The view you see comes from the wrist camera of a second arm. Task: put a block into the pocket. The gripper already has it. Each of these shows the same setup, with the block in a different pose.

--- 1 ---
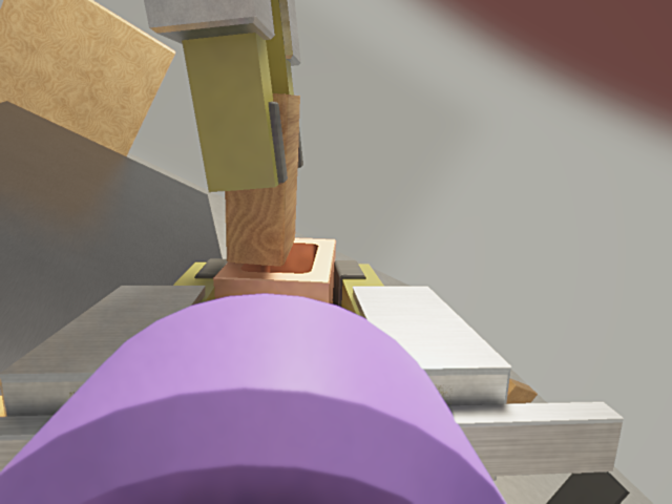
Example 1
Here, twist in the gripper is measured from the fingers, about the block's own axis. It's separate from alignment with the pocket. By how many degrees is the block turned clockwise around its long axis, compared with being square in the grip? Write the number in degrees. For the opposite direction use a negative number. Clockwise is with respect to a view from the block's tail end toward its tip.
0
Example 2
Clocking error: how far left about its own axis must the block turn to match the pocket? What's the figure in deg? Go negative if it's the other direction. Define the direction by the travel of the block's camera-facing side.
0
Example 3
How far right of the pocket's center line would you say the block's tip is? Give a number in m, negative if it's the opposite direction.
-0.007
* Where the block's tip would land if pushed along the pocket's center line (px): [263, 251]

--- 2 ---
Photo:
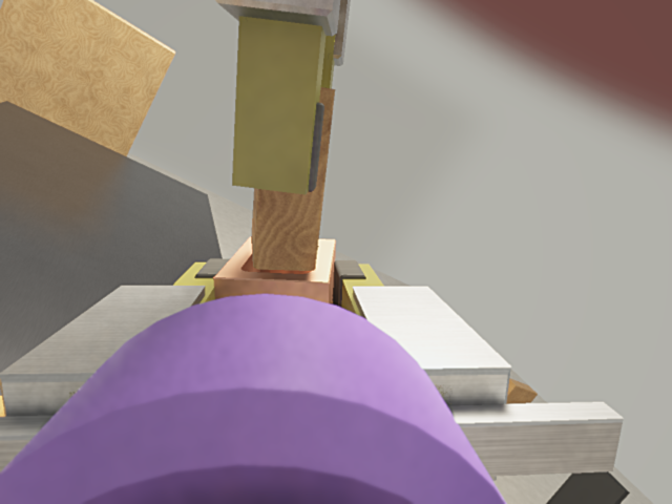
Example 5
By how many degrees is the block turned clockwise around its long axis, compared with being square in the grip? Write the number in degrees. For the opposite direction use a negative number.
-15
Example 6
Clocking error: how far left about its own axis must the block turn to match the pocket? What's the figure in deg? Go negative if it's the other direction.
15
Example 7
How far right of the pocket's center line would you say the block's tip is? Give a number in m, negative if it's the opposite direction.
-0.001
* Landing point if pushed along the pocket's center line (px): [281, 261]

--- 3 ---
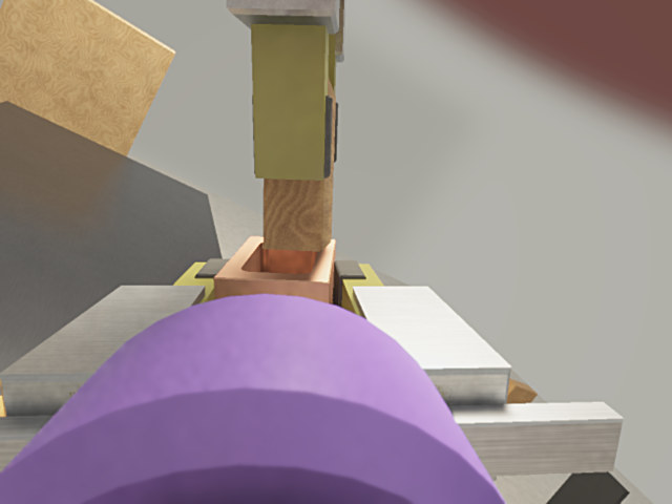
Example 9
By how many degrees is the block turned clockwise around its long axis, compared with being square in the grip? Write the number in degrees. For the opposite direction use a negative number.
3
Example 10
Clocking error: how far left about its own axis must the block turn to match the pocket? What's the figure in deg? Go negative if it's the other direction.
-3
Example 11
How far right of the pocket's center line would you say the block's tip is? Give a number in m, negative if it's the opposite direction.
0.006
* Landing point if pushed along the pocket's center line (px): [300, 257]

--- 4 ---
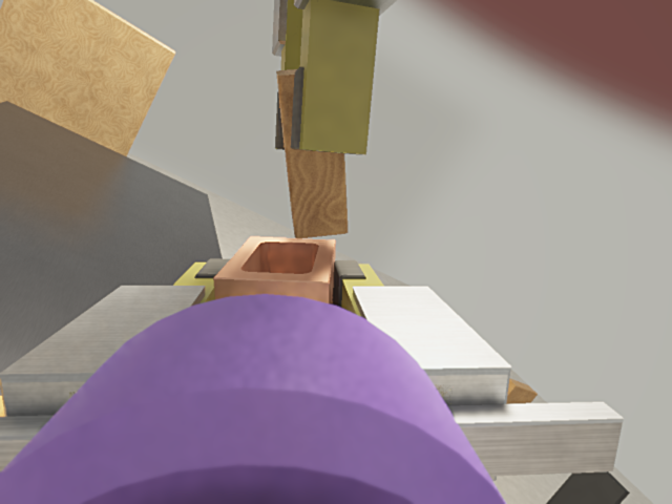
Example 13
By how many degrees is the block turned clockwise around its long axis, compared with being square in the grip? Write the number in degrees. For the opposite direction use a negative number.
7
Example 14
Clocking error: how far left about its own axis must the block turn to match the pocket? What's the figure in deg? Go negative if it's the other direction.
11
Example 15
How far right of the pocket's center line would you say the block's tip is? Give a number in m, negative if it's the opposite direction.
0.012
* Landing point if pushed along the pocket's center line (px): [317, 243]

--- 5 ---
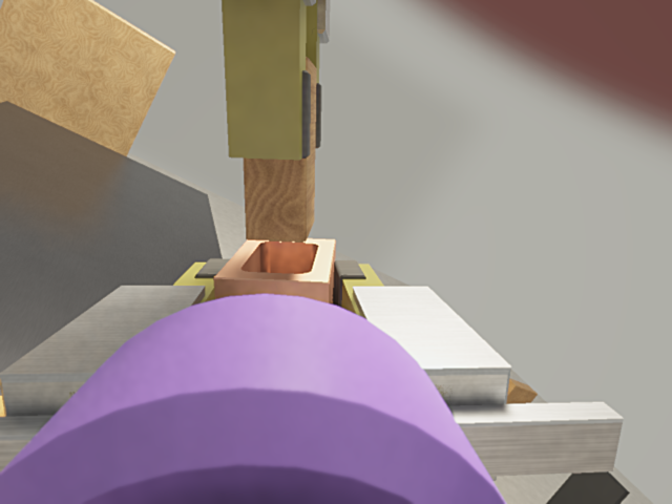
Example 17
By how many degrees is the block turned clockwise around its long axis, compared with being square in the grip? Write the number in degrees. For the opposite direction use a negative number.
0
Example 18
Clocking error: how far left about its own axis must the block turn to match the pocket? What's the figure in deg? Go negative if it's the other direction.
0
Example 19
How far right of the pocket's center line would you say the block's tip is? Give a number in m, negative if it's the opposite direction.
0.000
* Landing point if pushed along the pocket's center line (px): [283, 255]

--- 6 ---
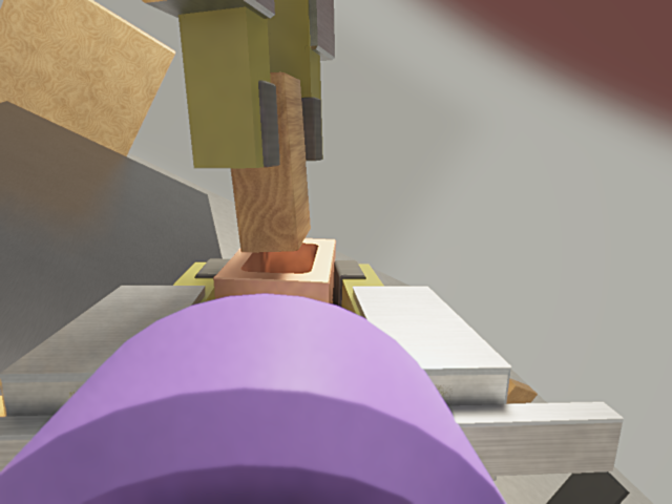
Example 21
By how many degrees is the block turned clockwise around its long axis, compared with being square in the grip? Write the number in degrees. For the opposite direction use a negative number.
-10
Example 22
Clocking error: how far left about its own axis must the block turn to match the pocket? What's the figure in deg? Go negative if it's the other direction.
-2
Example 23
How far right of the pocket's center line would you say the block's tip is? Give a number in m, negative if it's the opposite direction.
-0.002
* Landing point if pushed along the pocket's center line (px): [278, 253]

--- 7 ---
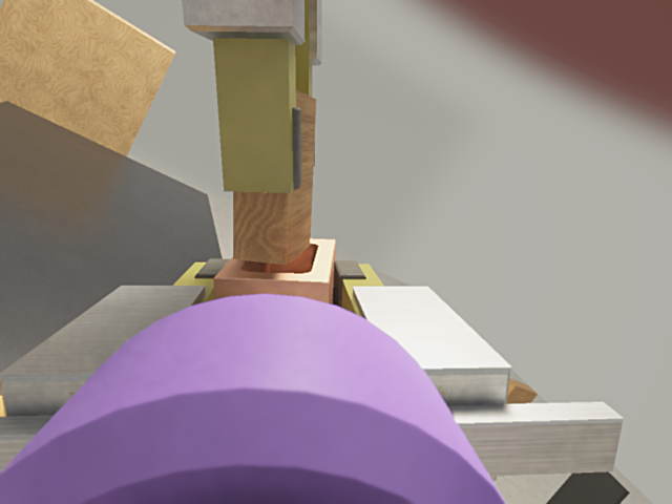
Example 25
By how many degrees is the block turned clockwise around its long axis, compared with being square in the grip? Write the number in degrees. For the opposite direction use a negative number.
8
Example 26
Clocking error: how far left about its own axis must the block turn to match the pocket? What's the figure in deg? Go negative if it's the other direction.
-8
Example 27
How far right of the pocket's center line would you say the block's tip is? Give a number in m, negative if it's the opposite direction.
-0.003
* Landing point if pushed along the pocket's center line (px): [274, 253]

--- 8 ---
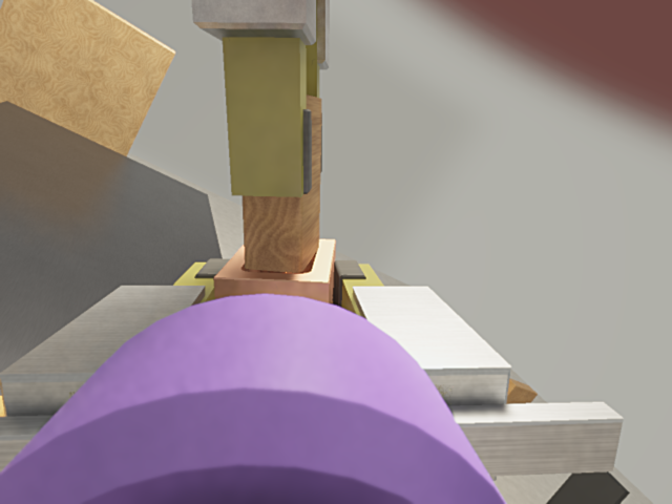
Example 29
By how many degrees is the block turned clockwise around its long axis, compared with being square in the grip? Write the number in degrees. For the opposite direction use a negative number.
7
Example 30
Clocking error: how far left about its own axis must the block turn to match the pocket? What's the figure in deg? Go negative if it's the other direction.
-7
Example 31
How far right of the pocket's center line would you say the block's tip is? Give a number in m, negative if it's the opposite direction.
0.001
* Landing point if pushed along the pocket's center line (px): [285, 256]
